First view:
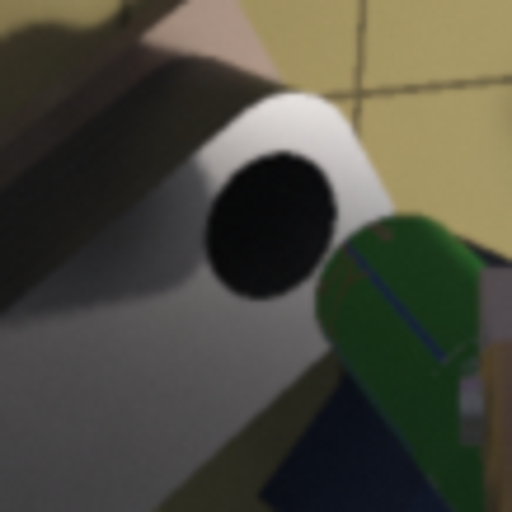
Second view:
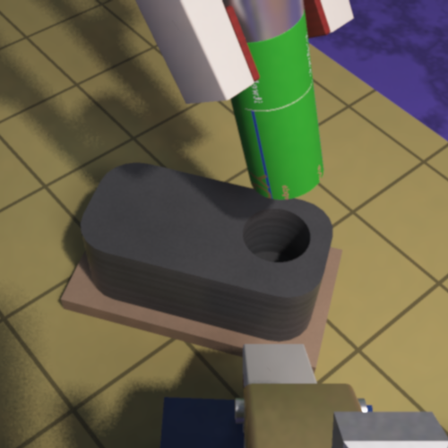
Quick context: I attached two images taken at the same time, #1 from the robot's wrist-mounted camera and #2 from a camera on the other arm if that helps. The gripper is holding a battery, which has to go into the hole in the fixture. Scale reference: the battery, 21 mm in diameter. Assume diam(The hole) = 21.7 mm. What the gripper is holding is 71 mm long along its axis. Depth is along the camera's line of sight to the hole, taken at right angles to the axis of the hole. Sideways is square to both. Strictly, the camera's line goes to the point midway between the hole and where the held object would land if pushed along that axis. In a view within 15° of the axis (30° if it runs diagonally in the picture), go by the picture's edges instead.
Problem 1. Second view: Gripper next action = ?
Swing the battery's rear end 14 deg to the right, pivoting on its tip. Then slide it straight in.
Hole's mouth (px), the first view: x=272, y=226
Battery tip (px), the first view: x=390, y=287
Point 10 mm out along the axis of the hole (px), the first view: x=311, y=246
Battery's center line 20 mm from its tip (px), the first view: x=456, y=364
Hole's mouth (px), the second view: x=276, y=234
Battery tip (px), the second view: x=286, y=173
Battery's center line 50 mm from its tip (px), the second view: x=257, y=13
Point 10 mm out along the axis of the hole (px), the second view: x=279, y=214
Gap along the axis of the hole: 28 mm
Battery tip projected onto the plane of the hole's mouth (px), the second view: x=276, y=234
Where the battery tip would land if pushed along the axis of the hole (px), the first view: x=272, y=226
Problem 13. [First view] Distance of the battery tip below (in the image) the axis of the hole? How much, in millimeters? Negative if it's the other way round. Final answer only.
0
